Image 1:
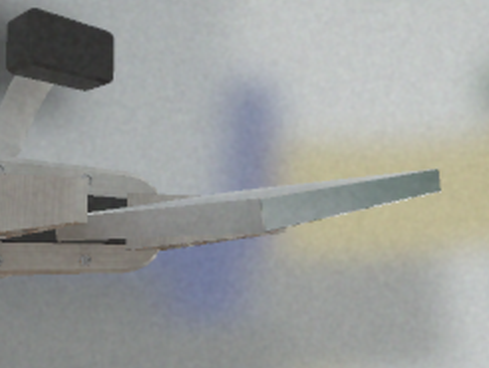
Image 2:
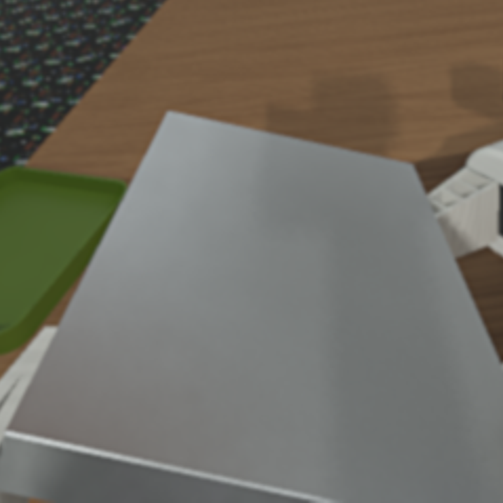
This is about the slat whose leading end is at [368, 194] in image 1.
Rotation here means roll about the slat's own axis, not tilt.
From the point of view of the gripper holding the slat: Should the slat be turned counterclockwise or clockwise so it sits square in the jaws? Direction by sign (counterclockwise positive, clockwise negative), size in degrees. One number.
13

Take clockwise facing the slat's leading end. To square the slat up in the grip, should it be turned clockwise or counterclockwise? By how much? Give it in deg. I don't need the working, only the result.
13° clockwise
